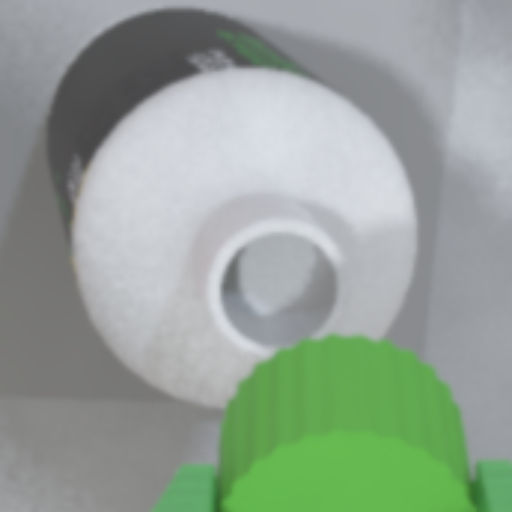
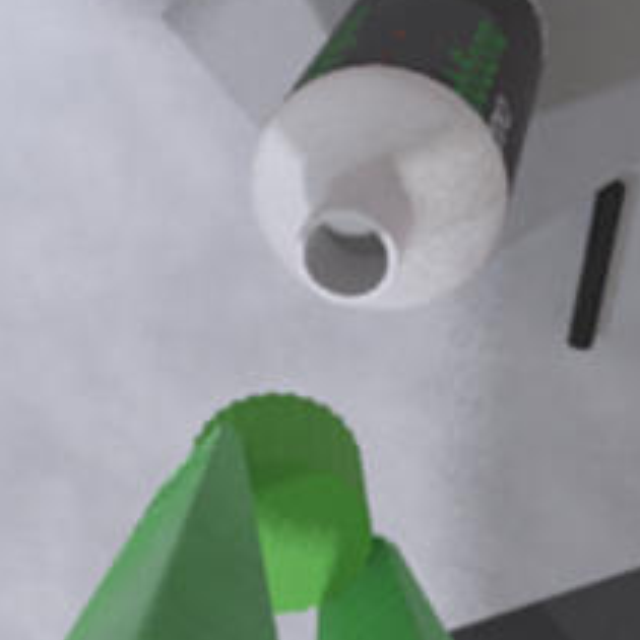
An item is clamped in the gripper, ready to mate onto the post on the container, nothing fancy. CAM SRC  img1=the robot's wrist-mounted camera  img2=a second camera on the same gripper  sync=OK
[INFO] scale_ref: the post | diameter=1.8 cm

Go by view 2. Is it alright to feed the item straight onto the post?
Not yet. Swing the item's rear end 14 deg left and 9 deg to the far side, pivoting on its leading end. Shift the item 3.2 mm left and 1.5 mm to the near side. Then guide it straight on.
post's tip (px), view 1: (279, 290)
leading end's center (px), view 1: (341, 440)
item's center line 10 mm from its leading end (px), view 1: (345, 501)
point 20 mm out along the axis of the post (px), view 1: (308, 334)
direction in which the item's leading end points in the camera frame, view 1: [0.00, -0.46, 0.89]
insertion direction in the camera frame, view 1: [-0.17, -0.24, 0.96]
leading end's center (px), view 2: (275, 466)
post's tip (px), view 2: (345, 258)
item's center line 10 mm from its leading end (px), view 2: (277, 510)
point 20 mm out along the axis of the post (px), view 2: (318, 315)
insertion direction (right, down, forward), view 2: [0.28, -0.50, 0.82]
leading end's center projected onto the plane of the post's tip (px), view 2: (360, 273)
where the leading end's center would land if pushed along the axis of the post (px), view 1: (250, 290)

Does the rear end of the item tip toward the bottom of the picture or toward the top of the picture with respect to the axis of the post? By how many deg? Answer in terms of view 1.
13 deg down

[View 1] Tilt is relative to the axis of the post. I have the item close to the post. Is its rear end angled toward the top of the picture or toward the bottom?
Bottom

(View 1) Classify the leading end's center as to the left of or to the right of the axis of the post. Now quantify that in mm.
3.6 mm left
